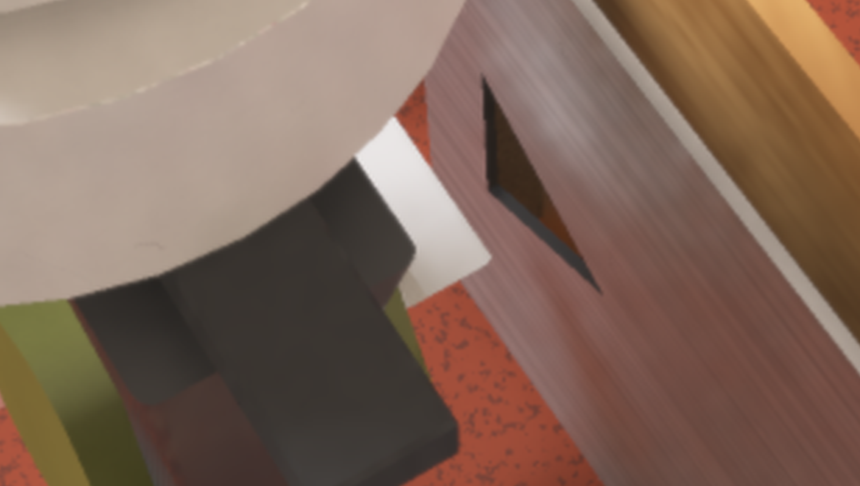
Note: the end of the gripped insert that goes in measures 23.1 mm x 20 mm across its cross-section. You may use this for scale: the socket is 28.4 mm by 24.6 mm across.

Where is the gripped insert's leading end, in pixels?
(439, 208)
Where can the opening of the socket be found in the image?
(523, 186)
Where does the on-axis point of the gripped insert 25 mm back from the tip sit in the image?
(244, 315)
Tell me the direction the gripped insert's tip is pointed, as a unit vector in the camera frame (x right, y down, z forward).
[0.83, -0.44, 0.34]
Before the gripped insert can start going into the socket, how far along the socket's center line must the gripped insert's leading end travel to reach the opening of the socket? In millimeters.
9.0 mm
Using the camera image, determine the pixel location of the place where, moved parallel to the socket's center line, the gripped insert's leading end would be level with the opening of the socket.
(506, 169)
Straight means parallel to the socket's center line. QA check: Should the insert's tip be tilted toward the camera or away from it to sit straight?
The tip should be tilted 2° toward the camera.
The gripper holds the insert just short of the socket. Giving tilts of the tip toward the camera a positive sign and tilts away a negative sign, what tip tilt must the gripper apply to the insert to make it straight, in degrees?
+2°
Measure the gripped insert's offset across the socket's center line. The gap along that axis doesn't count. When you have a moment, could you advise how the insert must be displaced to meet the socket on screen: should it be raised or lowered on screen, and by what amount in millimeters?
Lowered, 2.7 mm
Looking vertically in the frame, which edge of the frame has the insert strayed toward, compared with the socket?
The top edge
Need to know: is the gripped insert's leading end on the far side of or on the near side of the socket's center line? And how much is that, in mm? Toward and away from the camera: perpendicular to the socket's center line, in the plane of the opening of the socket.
2.9 mm to the far side
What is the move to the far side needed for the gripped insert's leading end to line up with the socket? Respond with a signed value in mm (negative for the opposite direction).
-2.9
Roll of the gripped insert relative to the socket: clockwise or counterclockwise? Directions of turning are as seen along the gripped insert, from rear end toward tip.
Counterclockwise
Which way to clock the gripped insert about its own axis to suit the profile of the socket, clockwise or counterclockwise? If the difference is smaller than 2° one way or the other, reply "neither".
Clockwise
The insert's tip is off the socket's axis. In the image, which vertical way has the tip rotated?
Down
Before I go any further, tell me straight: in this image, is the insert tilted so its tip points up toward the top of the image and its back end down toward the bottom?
No
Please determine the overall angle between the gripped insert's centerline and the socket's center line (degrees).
2
